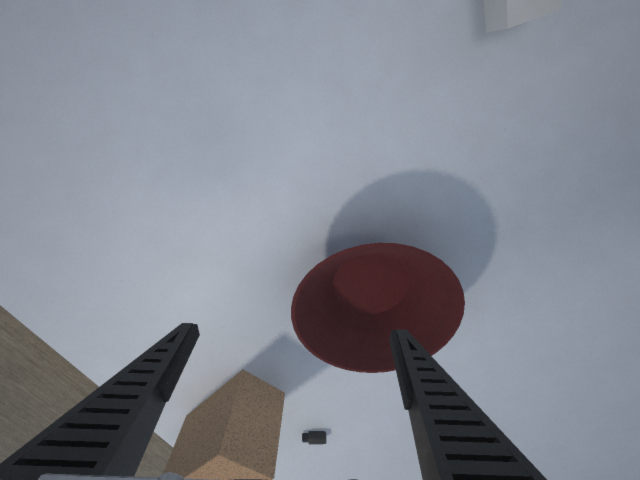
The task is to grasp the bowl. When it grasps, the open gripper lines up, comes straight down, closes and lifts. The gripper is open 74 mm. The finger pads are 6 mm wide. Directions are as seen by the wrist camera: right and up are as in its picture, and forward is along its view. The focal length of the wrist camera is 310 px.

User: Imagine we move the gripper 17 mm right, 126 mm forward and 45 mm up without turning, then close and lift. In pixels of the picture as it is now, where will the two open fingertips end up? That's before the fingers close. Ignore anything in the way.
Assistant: [282, 226] and [375, 229]

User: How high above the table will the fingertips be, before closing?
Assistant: 29 mm

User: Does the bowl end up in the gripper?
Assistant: No.

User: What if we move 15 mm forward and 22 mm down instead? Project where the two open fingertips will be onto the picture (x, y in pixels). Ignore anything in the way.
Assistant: [212, 369] and [382, 375]

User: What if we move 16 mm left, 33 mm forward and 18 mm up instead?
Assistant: [193, 272] and [343, 277]

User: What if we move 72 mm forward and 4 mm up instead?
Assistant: [244, 288] and [363, 292]
